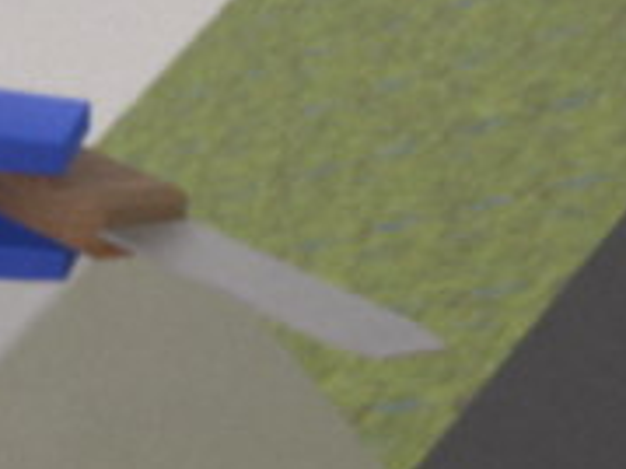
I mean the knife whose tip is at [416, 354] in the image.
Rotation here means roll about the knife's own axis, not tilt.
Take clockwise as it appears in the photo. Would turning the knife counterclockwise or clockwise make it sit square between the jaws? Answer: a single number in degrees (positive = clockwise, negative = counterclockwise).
-9
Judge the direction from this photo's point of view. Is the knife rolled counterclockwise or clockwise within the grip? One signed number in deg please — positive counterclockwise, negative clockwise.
-9
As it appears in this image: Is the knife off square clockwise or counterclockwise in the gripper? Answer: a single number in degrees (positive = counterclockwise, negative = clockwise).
-9
